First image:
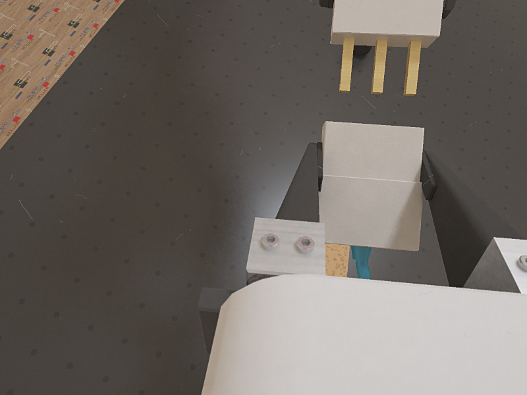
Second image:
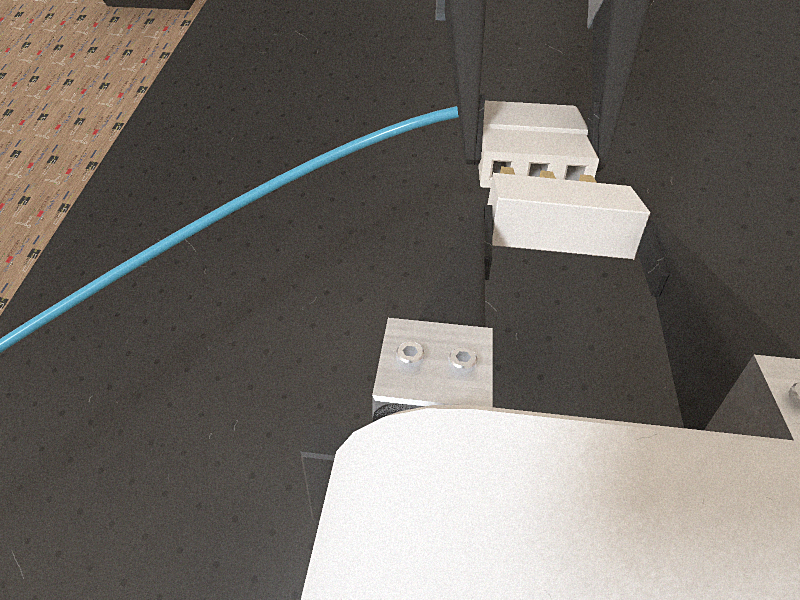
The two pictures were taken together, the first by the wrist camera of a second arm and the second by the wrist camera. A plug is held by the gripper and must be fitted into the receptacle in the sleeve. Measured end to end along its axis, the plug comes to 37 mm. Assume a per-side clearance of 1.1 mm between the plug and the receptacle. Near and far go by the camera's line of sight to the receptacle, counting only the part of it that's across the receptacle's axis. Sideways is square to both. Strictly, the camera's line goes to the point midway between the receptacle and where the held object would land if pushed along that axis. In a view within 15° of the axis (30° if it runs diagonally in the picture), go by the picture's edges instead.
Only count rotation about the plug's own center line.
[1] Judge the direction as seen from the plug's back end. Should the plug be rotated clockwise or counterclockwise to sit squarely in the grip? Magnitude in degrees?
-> Counterclockwise, 2°
